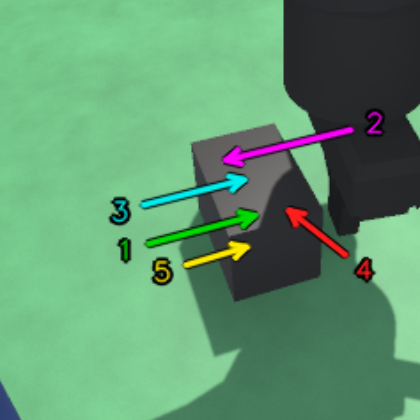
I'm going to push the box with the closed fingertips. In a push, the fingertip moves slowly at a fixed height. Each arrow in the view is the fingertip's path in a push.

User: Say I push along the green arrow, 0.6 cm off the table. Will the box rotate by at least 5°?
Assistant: Yes
